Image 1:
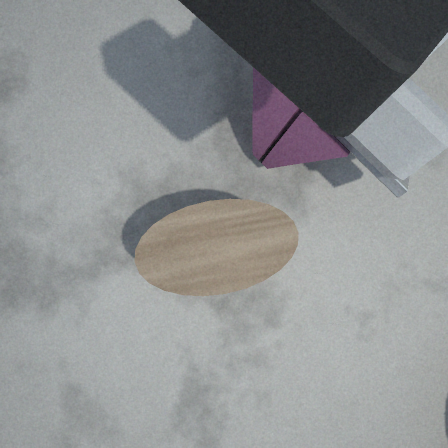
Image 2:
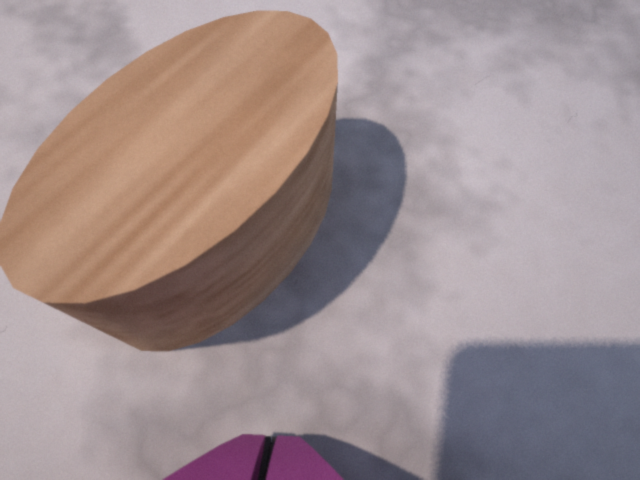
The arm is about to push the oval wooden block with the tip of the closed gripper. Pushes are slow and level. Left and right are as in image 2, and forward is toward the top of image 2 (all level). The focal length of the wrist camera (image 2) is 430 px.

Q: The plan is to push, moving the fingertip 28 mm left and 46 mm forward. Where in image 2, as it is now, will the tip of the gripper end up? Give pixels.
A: (173, 256)

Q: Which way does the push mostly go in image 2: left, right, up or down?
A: up

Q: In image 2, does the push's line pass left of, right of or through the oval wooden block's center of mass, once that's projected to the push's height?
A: Left of it

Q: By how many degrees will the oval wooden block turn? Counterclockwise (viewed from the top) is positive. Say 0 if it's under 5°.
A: -26
